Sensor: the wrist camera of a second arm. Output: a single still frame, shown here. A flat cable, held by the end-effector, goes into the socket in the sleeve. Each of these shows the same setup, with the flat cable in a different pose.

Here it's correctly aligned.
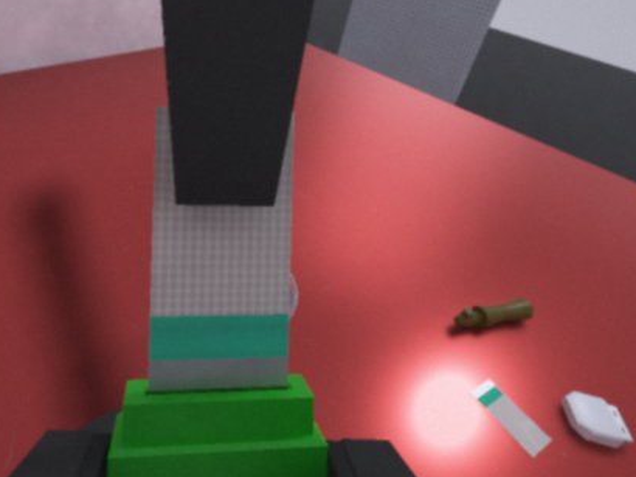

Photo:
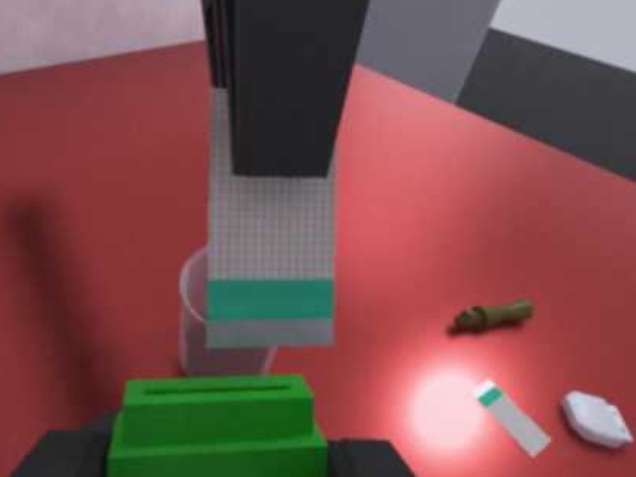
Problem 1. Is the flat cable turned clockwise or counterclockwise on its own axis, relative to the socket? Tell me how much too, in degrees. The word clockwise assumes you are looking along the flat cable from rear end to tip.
2 degrees clockwise
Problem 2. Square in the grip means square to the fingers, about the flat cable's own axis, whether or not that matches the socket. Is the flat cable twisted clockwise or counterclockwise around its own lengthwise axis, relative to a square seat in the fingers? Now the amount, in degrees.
7 degrees clockwise
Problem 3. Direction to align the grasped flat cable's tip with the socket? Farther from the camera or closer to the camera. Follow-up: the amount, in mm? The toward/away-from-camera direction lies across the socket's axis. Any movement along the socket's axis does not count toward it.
5.9 mm closer
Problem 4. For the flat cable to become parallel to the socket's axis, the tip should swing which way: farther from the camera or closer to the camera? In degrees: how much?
0 degrees
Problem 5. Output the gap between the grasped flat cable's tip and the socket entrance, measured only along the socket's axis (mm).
3.8

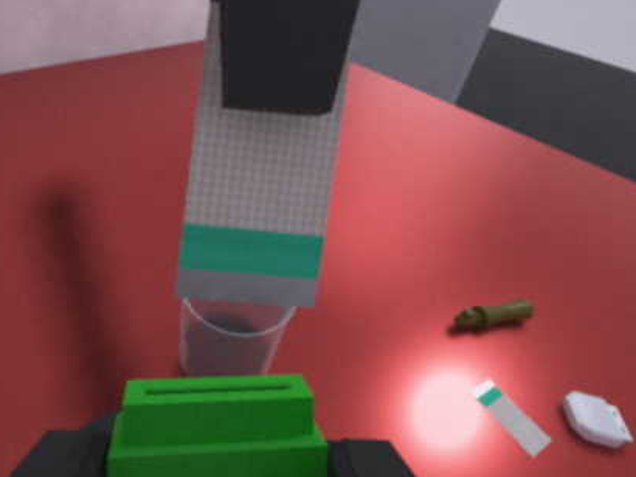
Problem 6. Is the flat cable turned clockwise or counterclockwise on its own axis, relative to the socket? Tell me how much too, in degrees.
0 degrees
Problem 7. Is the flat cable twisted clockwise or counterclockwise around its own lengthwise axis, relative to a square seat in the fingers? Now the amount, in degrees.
0 degrees
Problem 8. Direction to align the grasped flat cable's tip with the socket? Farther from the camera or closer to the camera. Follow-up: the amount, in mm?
1.3 mm farther
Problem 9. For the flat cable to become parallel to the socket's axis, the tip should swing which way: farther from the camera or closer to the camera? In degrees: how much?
5 degrees closer
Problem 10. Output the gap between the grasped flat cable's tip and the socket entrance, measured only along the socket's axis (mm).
12.4

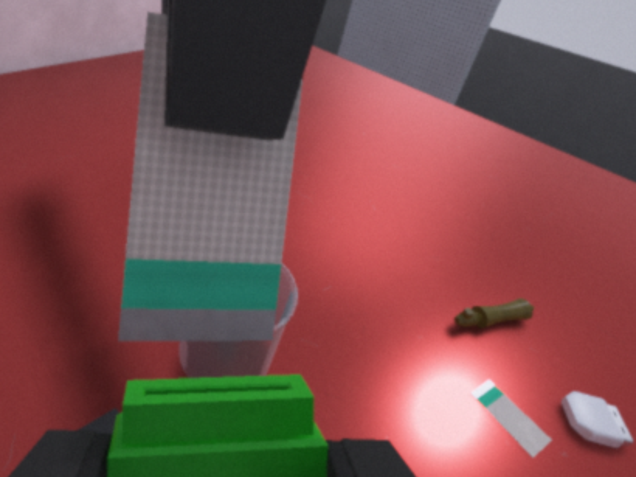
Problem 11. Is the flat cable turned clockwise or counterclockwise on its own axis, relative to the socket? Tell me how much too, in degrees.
5 degrees counterclockwise
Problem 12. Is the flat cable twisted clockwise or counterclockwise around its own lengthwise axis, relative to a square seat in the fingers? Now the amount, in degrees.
0 degrees
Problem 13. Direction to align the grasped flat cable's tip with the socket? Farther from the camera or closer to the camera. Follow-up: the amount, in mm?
6.4 mm farther
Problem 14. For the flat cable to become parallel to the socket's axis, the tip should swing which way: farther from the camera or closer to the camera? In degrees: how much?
5 degrees closer
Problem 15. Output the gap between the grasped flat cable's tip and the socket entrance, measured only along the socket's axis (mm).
9.2

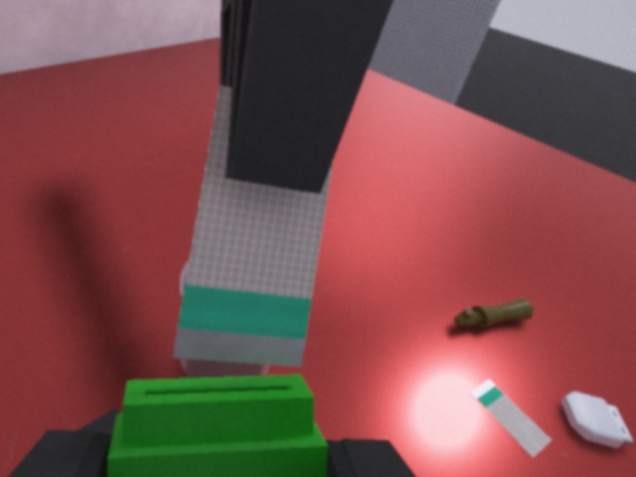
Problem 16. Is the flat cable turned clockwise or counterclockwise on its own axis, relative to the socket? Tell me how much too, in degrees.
7 degrees counterclockwise
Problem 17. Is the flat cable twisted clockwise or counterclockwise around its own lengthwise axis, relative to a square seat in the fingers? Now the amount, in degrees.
2 degrees counterclockwise
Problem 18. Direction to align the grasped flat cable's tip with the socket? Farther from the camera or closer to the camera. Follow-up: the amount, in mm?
2.3 mm closer
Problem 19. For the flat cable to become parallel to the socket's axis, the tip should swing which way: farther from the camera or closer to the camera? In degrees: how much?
3 degrees farther
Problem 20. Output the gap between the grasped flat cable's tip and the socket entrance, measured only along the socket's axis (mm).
2.7

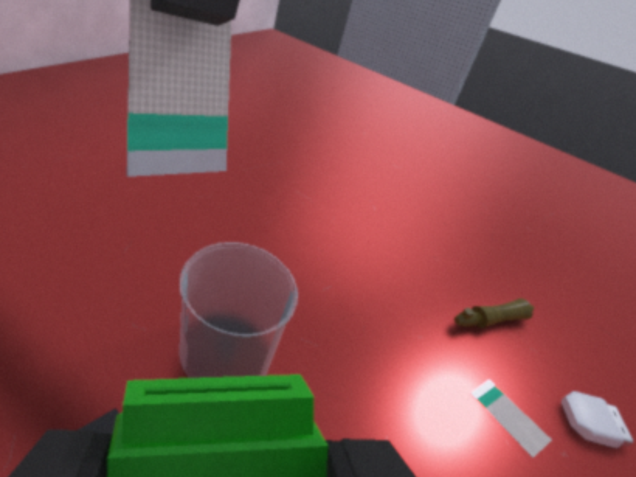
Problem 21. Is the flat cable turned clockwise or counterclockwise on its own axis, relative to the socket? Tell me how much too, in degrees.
29 degrees counterclockwise
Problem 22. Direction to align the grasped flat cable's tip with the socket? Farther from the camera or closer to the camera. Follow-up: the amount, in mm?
15.4 mm closer
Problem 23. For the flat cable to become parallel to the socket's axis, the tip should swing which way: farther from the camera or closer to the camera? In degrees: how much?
6 degrees closer
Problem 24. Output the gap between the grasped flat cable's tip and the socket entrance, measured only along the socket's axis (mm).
29.0

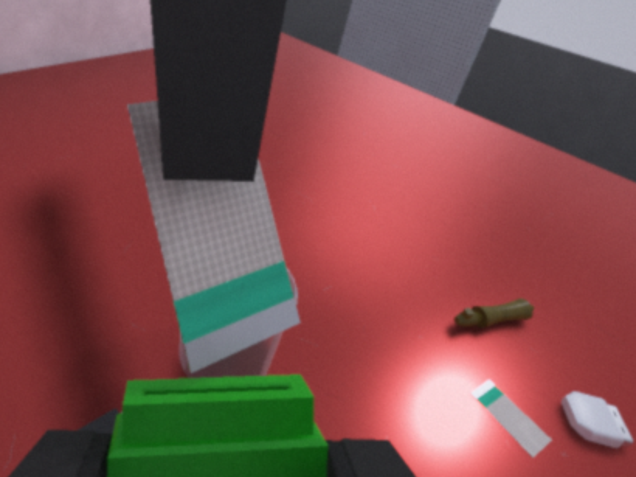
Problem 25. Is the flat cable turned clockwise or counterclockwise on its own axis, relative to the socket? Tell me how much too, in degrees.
21 degrees counterclockwise
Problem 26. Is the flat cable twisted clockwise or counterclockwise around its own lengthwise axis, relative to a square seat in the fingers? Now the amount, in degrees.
22 degrees counterclockwise
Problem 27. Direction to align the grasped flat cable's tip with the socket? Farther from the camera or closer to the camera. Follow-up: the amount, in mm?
4.7 mm closer
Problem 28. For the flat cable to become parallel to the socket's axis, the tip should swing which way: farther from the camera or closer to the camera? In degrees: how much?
3 degrees farther
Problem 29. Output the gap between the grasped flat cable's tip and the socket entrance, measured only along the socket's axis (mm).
4.1

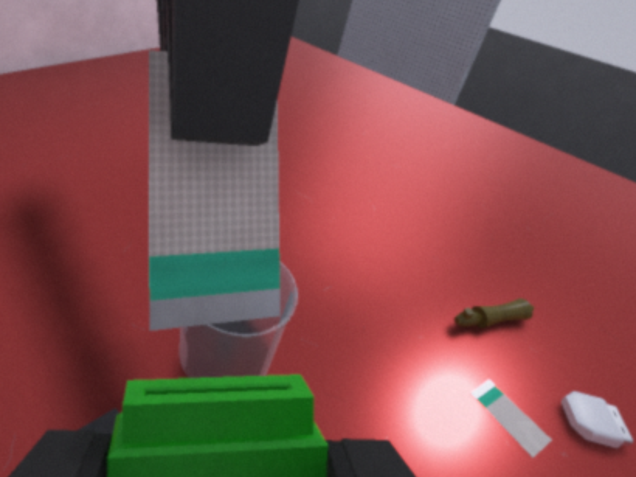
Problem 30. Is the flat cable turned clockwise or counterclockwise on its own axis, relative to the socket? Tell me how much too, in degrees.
10 degrees counterclockwise
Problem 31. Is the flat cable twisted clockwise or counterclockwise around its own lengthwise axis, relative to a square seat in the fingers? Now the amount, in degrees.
4 degrees counterclockwise
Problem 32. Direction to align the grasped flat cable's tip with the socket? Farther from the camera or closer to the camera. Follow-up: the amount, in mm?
2.1 mm closer
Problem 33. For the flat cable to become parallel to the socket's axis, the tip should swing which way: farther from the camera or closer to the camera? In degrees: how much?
1 degree farther
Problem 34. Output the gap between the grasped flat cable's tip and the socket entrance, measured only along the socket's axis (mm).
8.3
